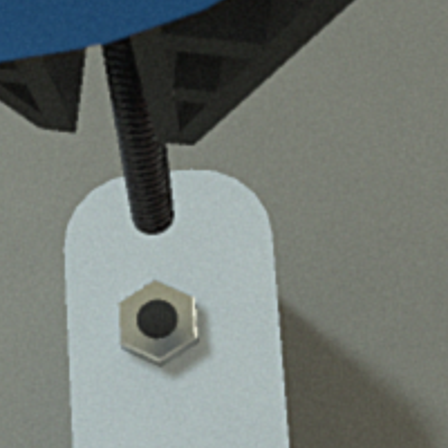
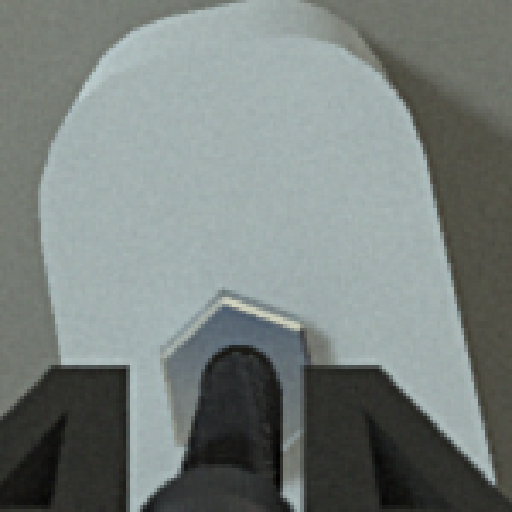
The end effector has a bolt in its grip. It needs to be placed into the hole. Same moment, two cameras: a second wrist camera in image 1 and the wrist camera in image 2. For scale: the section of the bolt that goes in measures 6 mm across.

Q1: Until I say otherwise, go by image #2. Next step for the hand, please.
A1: Tilt the bolt's rear end 6.6° away from the camera, pivoting on its leading end. Move the bolt 6 mm away from the camera. Then slide it straight in.
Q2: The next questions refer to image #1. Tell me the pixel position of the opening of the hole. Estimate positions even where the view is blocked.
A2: (157, 319)
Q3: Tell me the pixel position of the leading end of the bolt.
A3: (153, 217)
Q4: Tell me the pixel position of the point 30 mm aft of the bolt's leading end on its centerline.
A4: (128, 50)
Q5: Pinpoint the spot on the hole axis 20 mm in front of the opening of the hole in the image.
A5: (147, 258)
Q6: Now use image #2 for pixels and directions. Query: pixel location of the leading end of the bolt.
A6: (241, 399)
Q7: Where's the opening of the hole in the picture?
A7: (239, 387)
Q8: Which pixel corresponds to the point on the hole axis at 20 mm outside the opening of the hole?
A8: (240, 486)
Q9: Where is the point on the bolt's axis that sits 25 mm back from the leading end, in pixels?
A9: (228, 500)
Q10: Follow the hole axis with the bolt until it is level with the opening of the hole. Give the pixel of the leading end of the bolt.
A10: (240, 311)
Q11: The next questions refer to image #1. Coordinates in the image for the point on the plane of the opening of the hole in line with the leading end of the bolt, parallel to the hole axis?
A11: (163, 284)
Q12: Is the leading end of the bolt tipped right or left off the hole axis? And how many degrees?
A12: 0.0°
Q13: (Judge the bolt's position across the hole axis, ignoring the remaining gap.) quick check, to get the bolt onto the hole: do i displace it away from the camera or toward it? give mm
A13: toward the camera, 5 mm
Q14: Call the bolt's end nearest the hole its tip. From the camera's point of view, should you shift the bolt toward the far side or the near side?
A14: The near side
